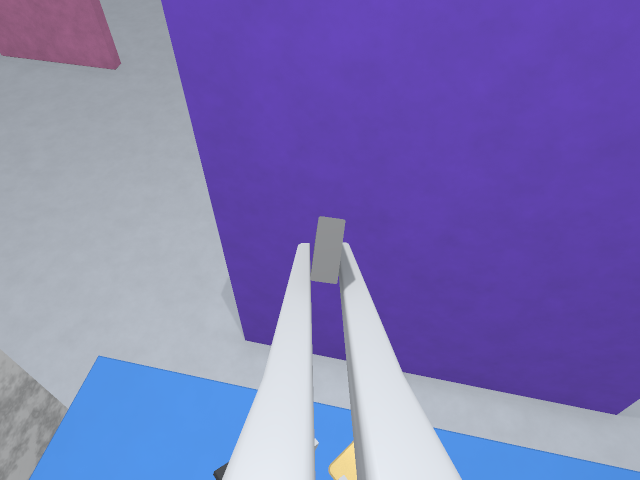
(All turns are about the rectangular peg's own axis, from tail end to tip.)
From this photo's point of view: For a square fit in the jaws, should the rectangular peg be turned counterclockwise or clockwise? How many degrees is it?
Counterclockwise, 8.9 deg
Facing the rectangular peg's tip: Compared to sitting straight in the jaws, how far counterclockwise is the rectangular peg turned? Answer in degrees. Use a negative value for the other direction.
8.9
